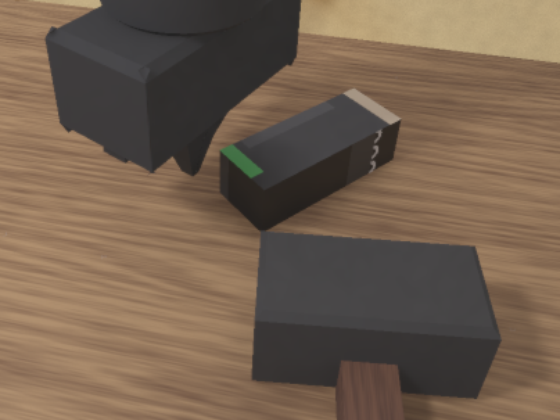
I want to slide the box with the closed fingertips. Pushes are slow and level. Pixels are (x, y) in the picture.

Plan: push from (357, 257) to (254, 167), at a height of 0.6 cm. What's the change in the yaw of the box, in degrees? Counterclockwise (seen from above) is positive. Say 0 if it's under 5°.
-45
